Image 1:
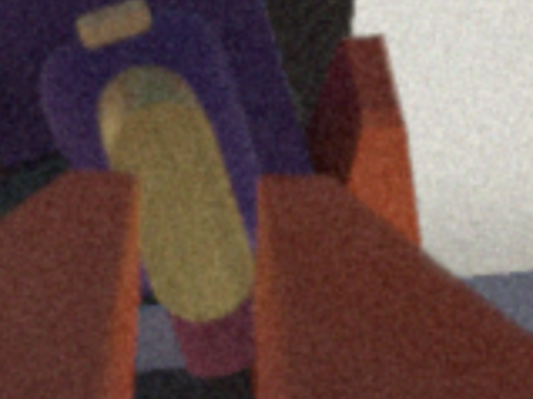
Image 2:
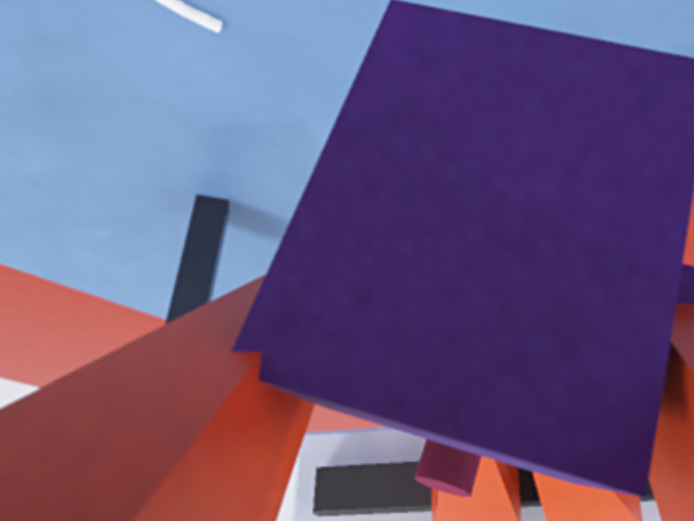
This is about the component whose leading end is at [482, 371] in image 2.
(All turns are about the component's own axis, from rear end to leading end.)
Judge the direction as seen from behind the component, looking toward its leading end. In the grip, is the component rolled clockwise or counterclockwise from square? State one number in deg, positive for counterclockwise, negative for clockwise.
-14.6

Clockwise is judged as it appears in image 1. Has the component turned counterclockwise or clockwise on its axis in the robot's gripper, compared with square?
Counterclockwise

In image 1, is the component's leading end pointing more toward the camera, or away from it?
Toward
